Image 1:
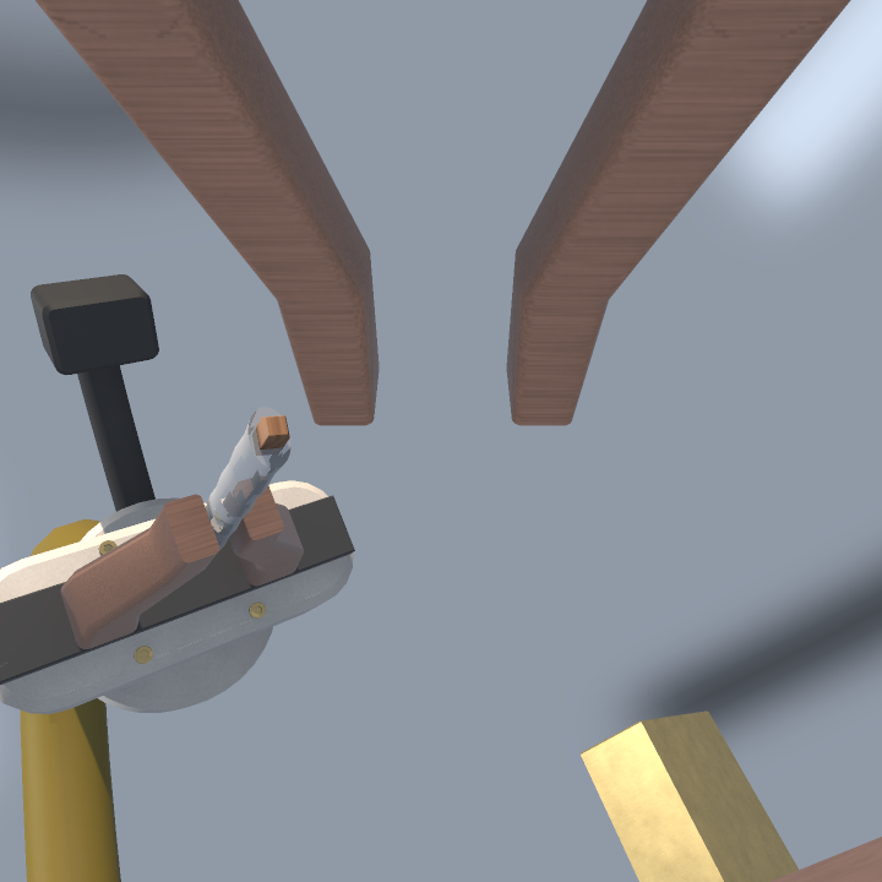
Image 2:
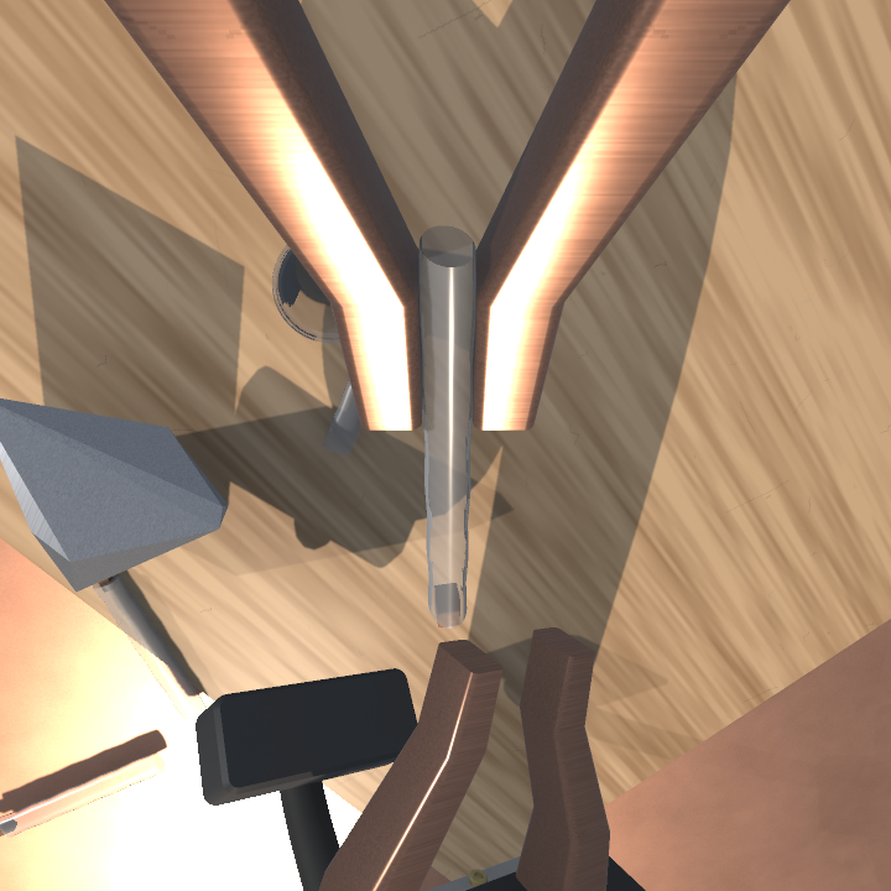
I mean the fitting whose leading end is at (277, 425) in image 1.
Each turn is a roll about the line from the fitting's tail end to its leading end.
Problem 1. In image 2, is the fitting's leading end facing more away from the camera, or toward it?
Away
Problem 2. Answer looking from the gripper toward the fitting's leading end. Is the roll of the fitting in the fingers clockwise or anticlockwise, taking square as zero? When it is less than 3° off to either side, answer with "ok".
Anticlockwise
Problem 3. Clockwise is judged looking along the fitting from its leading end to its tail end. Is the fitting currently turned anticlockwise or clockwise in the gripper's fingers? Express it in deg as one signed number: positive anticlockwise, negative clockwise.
-10
